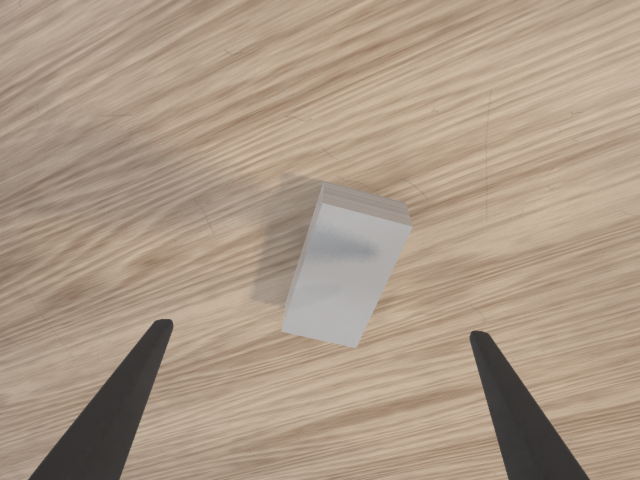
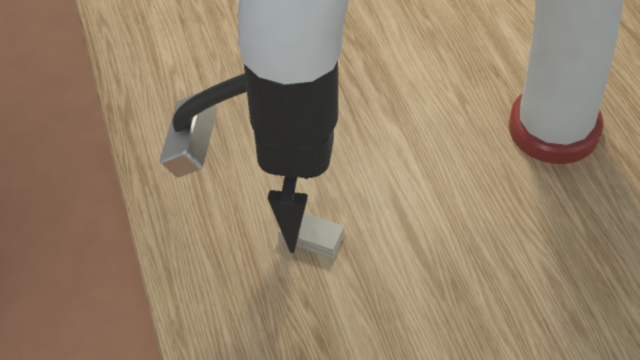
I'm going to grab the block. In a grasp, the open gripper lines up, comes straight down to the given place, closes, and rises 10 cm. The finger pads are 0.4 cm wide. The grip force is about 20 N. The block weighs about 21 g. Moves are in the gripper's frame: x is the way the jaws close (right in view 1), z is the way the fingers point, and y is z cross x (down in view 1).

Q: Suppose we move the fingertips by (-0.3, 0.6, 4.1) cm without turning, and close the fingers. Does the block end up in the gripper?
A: Yes

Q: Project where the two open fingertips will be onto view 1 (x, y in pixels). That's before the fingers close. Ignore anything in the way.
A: (205, 252) and (427, 260)

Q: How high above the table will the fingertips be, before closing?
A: 0.5 cm

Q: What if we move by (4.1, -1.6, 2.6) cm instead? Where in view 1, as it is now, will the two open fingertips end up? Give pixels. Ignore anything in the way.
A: (332, 225) and (600, 234)

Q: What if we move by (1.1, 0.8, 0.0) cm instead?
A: (216, 346) and (503, 357)

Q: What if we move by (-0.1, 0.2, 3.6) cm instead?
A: (204, 251) and (435, 259)

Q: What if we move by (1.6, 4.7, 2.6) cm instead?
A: (257, 369) and (466, 377)
